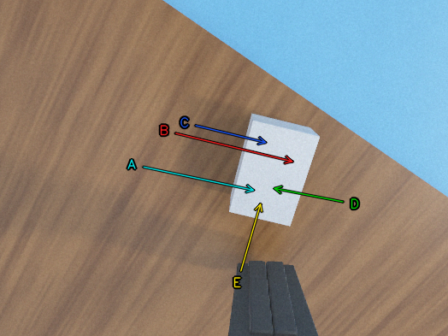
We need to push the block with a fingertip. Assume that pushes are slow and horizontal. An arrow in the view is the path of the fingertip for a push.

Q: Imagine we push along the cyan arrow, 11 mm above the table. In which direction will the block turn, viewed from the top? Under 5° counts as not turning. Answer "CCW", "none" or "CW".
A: CCW

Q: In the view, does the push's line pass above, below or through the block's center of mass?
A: Below it

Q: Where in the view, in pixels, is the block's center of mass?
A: (270, 168)

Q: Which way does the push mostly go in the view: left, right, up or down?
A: right
